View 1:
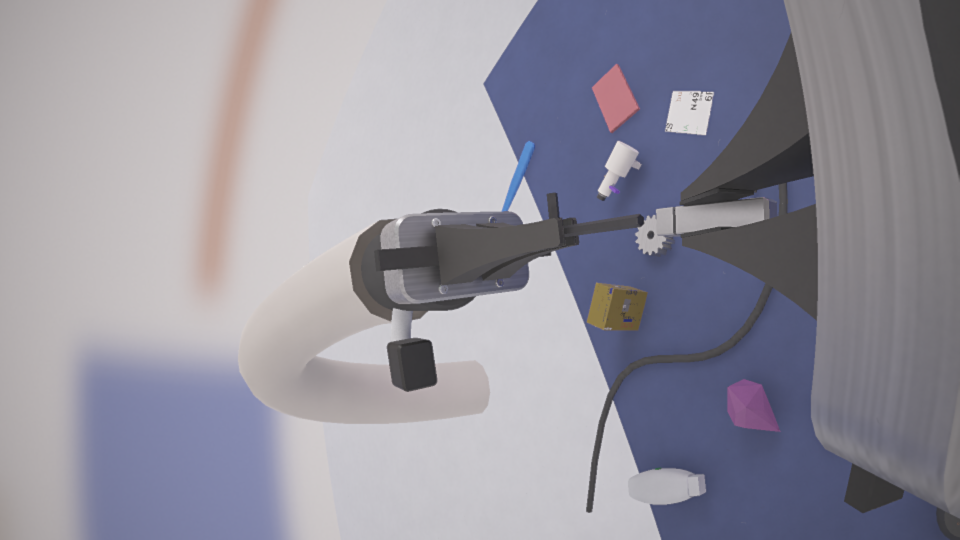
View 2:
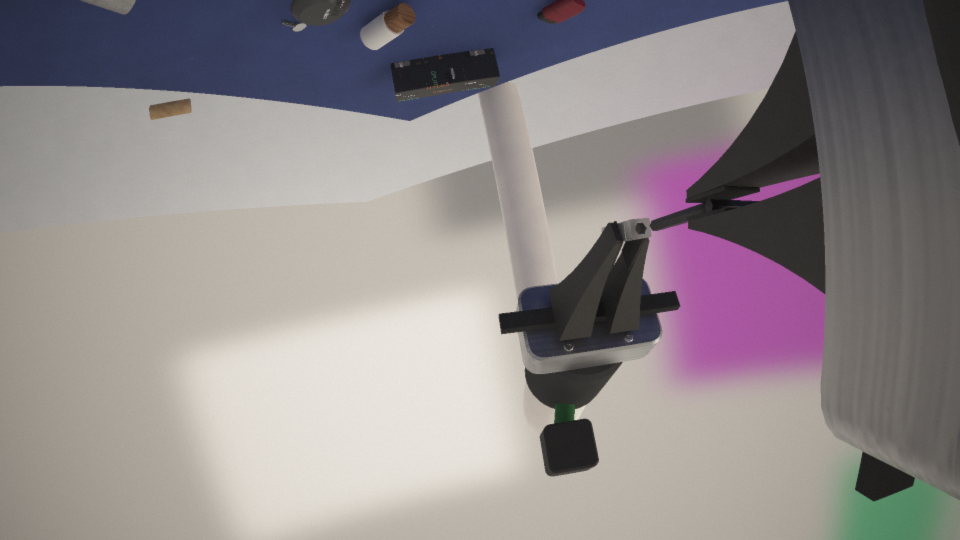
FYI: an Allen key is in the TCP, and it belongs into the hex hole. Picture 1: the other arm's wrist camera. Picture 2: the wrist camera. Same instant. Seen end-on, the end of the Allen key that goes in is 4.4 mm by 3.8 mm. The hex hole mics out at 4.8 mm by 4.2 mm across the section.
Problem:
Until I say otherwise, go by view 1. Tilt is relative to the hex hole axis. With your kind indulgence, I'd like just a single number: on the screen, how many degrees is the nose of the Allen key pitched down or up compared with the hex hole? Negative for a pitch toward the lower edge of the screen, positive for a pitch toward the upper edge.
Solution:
+2°
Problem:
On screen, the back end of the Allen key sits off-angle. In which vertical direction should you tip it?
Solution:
Up
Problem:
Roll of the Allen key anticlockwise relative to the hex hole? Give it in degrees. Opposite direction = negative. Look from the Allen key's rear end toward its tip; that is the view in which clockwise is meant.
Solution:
-5
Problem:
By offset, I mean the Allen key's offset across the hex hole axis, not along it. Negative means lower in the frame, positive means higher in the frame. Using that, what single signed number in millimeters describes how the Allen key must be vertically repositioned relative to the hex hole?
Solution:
-1.6 mm
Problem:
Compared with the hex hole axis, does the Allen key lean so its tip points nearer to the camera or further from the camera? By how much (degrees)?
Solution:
nearer, 2°
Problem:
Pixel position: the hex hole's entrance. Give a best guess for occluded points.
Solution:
(663, 223)
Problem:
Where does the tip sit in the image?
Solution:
(640, 220)
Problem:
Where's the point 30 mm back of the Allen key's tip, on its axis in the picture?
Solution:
(580, 229)
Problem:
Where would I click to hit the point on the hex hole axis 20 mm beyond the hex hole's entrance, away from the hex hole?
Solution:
(617, 227)
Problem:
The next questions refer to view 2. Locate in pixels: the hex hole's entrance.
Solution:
(640, 228)
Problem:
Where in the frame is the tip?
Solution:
(654, 225)
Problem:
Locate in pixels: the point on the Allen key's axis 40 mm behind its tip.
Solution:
(706, 209)
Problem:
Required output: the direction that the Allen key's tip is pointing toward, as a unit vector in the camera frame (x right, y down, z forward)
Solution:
[-0.03, 0.02, 1.00]
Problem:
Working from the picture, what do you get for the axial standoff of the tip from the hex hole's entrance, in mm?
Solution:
9.4 mm
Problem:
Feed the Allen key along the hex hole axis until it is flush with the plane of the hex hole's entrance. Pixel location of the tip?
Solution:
(644, 227)
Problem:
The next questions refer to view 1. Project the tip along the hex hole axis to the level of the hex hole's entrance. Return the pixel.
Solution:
(663, 217)
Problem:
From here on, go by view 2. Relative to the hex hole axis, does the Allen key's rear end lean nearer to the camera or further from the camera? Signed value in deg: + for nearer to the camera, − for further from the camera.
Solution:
+1
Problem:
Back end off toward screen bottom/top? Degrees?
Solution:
Toward screen top, 2°
